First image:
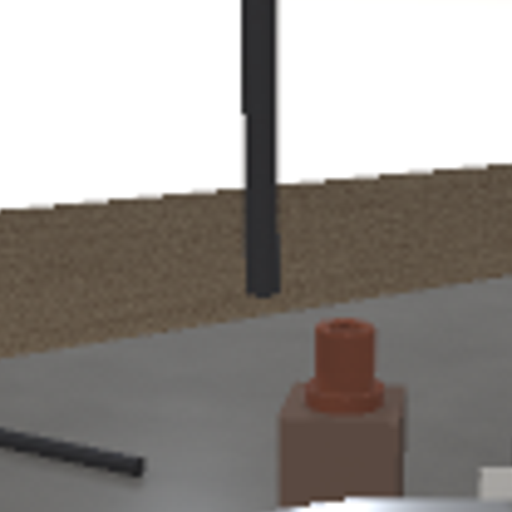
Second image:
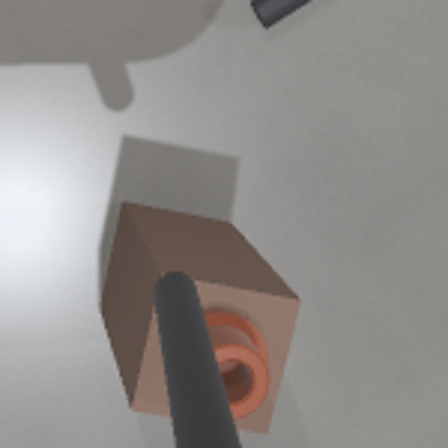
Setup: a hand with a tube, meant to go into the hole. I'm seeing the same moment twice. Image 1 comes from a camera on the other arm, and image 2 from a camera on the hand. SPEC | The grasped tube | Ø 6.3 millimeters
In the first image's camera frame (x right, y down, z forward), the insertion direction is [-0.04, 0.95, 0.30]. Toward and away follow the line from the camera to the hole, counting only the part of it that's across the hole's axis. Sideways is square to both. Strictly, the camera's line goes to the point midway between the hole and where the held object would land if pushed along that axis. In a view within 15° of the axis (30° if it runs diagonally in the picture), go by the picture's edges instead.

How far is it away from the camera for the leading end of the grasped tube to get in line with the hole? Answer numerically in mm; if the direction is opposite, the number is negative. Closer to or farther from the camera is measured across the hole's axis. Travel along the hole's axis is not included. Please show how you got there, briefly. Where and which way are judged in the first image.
The first image: tip at [262, 292], hole at [345, 326]
The second image: tip at [175, 293], hole at [230, 382]
Let g be the gap along the axis, d the offset away from the first image's camera, and s the offset to the right in the first image
s ≈ -15.7 mm
In the first image it looks 6.1 mm out along the axis: 0.96 g + 0.27 d + 0.01 s = 6.1
In the second image it looks -0.6 mm across the axis (right is positive): 0.84 d - 0.55 s = -0.6
Solving: g = 9.6 mm, d = -11.0 mm
=> +11.0

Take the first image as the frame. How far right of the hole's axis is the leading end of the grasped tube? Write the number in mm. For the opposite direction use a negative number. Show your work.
Tip at [262, 292], hole at [345, 326]
Gap along the axis ≈ 9.5 mm
Pushed straight in, it lands at [263, 341]
Its miss has a component of 82.2 px left
Scale that way ≈ 5.22 px/mm
Offset = 82.2 / 5.22 = 15.7 mm
=> -15.7

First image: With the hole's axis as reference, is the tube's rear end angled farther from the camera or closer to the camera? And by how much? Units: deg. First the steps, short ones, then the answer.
If it were straight, the tube would be seen about 76° from end-on
It's seen about 72° from end-on
Its rear end leans 76 - 72 = 4° closer to the camera, so its tip points farther from the camera
=> 4° closer
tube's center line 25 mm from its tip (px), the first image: [261, 157]
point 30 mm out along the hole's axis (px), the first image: [347, 172]
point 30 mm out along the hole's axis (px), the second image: [266, 446]
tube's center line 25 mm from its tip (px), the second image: [184, 336]
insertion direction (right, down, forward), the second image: [-0.07, -0.31, 0.95]
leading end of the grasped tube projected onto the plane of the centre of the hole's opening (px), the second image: [167, 279]

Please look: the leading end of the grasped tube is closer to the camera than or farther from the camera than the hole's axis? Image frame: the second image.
closer

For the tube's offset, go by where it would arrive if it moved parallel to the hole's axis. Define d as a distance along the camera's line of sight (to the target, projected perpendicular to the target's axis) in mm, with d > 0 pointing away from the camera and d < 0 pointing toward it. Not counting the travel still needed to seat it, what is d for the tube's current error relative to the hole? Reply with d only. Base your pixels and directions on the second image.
-19.2
